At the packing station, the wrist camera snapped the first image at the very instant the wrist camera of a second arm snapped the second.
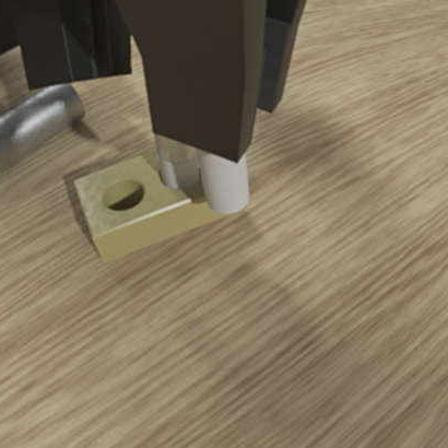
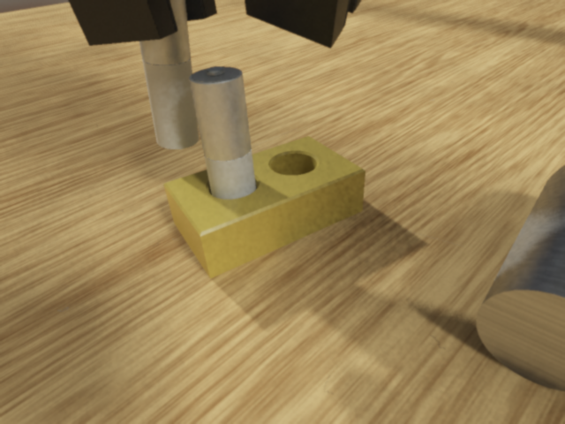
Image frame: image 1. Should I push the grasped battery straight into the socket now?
No. Tilt the grasped battery's top 5° to the right and 3° toward the viewer, pivoting on its lower end. Move the grasped battery 0.036 m to the left and 0.018 m away from the viewer. Then push it straight in.
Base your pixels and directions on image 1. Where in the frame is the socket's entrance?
[123, 193]
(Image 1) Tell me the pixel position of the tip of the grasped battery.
[227, 198]
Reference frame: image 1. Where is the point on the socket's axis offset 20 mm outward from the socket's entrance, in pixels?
[111, 155]
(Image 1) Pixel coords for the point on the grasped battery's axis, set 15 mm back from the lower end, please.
[223, 165]
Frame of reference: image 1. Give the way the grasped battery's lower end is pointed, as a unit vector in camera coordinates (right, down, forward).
[0.16, 0.45, 0.88]
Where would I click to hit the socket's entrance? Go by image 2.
[293, 162]
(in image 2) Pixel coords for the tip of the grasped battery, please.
[178, 140]
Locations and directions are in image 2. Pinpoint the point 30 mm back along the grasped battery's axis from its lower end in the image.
[165, 49]
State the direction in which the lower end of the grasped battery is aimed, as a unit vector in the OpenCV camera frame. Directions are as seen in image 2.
[-0.03, 0.78, 0.62]
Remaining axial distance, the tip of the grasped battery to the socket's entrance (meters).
0.008 m
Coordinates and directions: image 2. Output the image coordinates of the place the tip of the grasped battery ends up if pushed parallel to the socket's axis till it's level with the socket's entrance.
[182, 159]
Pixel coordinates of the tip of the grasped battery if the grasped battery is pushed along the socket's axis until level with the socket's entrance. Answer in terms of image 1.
[227, 212]
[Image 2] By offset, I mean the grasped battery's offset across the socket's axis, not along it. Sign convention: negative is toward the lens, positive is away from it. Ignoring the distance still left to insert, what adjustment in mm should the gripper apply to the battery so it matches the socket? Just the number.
-12
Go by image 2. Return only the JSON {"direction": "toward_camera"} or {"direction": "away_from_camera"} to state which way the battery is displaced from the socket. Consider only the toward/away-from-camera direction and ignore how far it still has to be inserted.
{"direction": "away_from_camera"}
